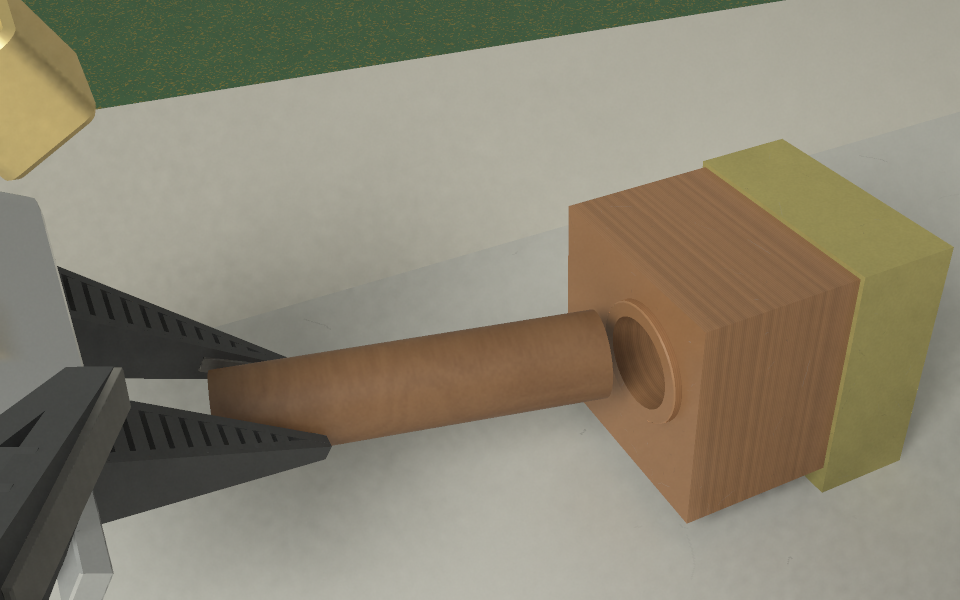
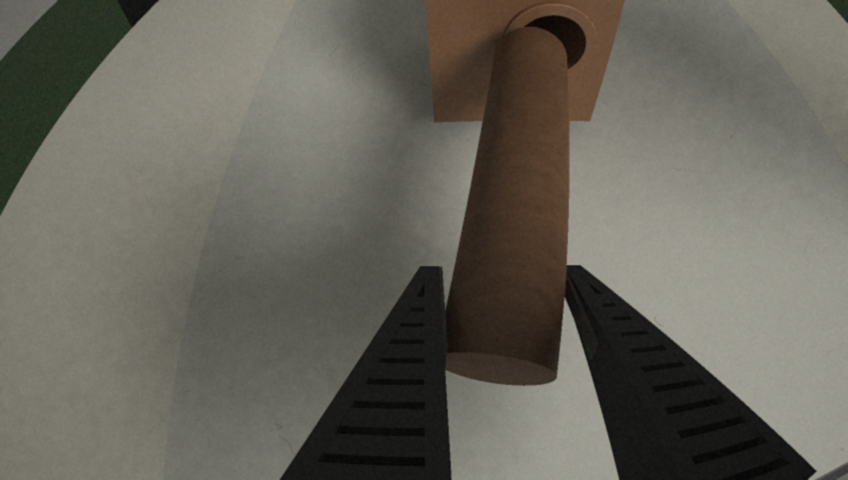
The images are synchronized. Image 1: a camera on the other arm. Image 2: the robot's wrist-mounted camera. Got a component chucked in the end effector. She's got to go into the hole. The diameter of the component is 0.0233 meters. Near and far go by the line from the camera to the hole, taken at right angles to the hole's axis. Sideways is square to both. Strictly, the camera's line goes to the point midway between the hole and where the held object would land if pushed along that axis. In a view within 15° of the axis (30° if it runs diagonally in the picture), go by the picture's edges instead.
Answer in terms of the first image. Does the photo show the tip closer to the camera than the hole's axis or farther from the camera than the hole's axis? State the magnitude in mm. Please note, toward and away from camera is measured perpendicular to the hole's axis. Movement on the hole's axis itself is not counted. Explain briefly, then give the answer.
The first image: tip at [598, 353], hole at [637, 363]
The second image: tip at [530, 57], hole at [550, 46]
Let g be the gap along the axis, d the offset away from the first image's camera, and s the offset downward in the first image
s ≈ -5.5 mm
In the first image it looks 8.7 mm out along the axis: 0.9 g + 0.43 d = 8.7
In the second image it looks -7.5 mm across the axis (right is positive): -0.95 d + 0.32 s = -7.5
Solving: g = 6.8 mm, d = 6.0 mm
Answer: 6.0 mm farther
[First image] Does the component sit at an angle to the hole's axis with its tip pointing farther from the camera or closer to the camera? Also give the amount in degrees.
8° closer
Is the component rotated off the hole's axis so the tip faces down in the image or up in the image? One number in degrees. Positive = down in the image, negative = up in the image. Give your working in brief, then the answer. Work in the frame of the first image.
Tip at [598, 353]
50 mm back along its center line: [408, 385]
If it were straight, that would be at [420, 414]
The difference has a component of 32.0 px up in the image
At about 4.05 px/mm, that's 32.0 / 4.05 = 7.9 mm
Its tail end leans asin(7.9 / 50) = 9° that way, so its tip points down in the image
Answer: 9
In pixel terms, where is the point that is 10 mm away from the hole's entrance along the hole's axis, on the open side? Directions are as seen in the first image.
[603, 374]
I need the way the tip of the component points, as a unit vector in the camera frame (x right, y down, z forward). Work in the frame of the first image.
[0.97, -0.15, 0.17]
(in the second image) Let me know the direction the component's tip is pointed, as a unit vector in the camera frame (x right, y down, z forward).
[0.21, -0.85, 0.48]
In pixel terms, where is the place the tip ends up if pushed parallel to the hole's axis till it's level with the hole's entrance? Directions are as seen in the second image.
[527, 45]
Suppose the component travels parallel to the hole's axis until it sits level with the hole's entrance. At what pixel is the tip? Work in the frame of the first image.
[621, 346]
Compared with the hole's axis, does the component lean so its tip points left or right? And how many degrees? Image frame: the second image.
11° right
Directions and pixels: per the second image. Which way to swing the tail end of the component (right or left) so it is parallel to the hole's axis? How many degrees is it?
11° right
